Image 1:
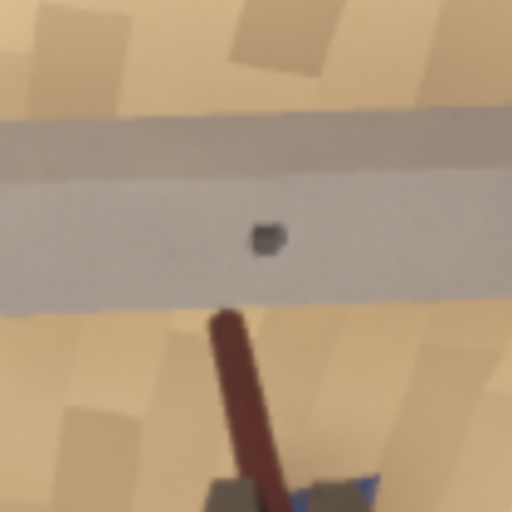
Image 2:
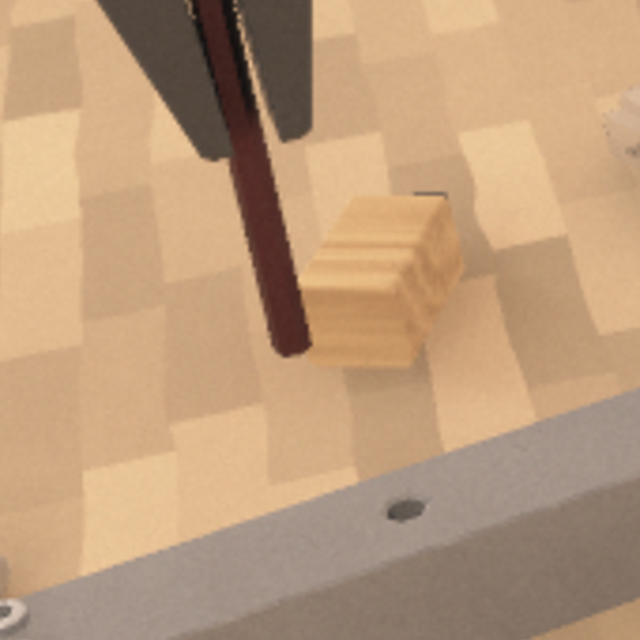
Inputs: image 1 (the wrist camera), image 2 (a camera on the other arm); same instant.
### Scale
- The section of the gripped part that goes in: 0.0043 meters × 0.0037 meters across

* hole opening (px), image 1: (268, 241)
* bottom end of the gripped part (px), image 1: (226, 323)
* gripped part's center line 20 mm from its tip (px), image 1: (256, 457)
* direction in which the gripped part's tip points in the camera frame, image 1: [-0.08, -0.57, 0.82]
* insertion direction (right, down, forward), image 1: [-0.03, -0.57, 0.82]
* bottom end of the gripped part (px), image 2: (293, 349)
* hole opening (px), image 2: (405, 506)
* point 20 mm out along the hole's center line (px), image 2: (365, 359)
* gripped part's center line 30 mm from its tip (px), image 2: (233, 95)
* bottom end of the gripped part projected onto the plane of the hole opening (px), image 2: (340, 509)
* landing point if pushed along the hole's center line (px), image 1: (210, 214)

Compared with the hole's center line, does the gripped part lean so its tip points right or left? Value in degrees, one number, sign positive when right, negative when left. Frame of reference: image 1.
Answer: -3

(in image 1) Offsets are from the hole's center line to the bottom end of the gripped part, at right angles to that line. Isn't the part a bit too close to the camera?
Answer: Yes

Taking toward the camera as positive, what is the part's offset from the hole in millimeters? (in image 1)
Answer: 4.9 mm

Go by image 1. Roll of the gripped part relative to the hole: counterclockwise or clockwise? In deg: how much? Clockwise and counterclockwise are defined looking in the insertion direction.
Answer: Can't tell exactly from this view: probably between 42 degrees clockwise and 5 degrees clockwise. I'd look again from closer, or from another side.

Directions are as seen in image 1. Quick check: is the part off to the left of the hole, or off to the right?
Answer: It's off to the left.
